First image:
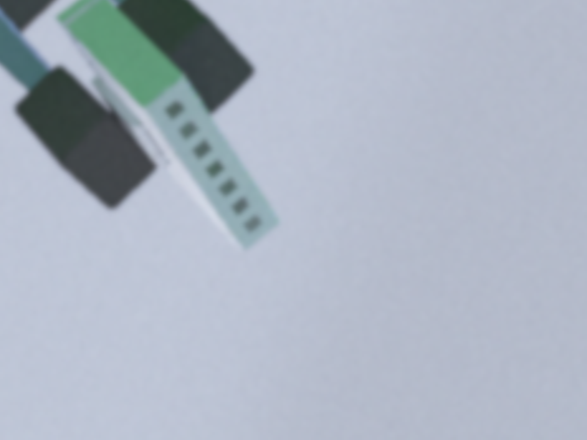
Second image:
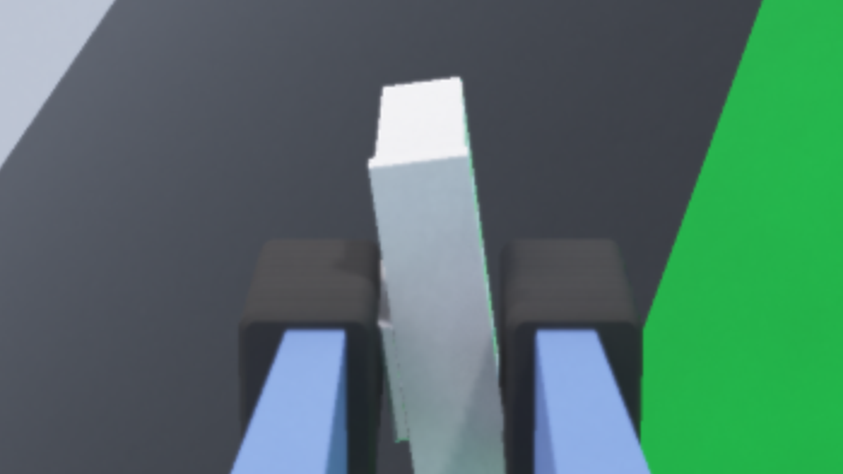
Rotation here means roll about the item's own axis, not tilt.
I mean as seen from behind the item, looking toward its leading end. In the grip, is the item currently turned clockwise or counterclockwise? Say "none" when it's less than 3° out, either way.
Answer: Counterclockwise

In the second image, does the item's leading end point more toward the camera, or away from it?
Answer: Away

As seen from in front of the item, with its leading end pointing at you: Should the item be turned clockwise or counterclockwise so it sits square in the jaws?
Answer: Counterclockwise

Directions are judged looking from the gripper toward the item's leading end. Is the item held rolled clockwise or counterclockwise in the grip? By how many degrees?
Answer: Counterclockwise, 8°
